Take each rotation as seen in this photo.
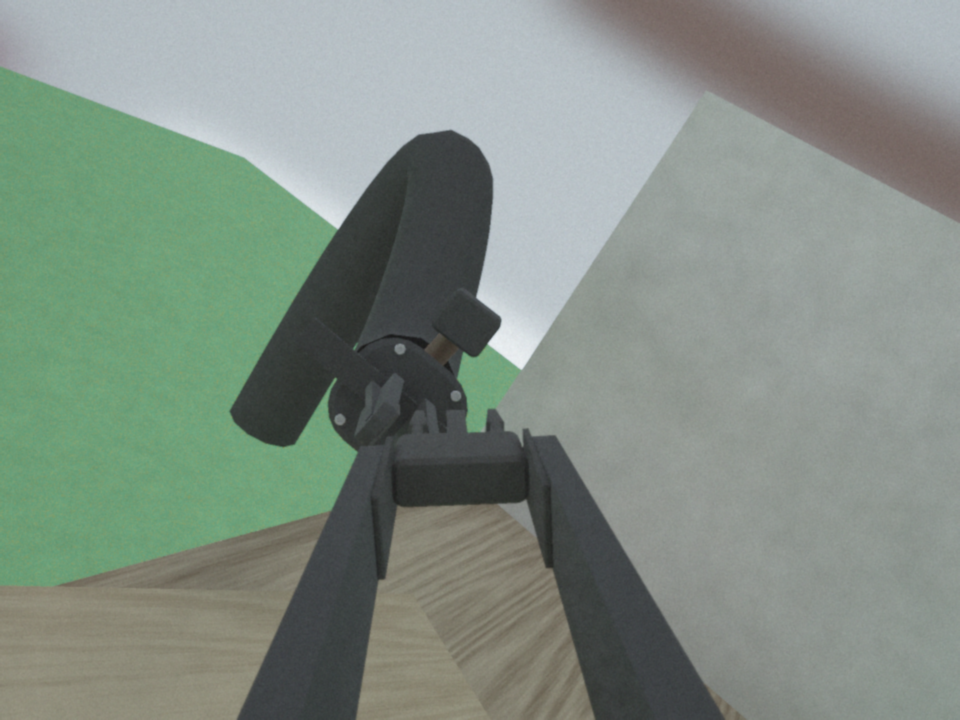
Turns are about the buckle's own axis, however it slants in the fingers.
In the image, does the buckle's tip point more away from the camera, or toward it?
away
